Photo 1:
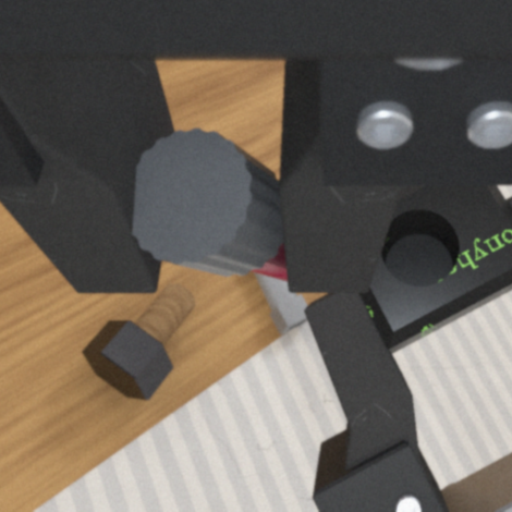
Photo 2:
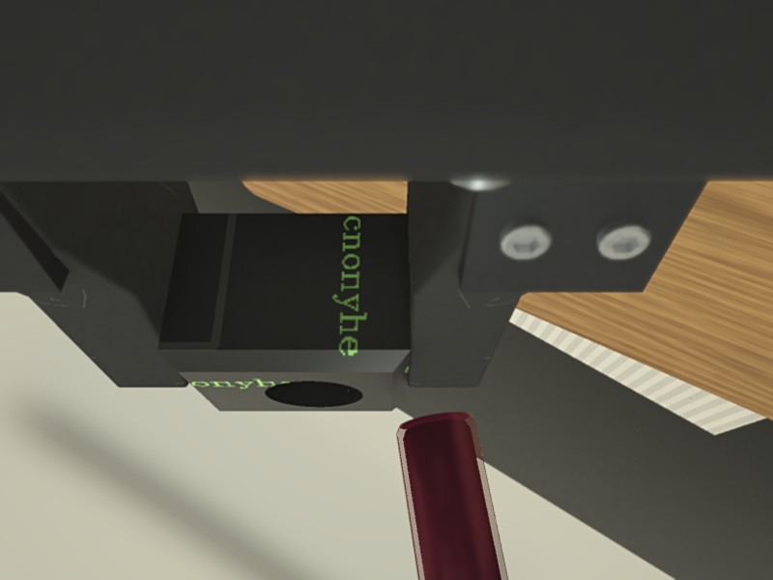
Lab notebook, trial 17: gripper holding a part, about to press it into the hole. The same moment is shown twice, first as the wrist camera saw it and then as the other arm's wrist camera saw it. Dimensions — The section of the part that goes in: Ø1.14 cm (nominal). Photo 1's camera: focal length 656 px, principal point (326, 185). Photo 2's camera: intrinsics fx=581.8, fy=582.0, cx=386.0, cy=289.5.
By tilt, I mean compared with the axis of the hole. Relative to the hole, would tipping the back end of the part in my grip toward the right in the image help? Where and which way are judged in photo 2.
No

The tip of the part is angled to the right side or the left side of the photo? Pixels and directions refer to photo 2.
It is angled to the left side.

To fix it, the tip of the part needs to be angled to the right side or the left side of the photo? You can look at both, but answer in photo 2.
It needs to be angled to the right side.

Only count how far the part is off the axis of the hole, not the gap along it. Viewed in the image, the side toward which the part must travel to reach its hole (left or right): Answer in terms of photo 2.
Left

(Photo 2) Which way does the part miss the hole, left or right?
right

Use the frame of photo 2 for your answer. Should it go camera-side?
Yes.
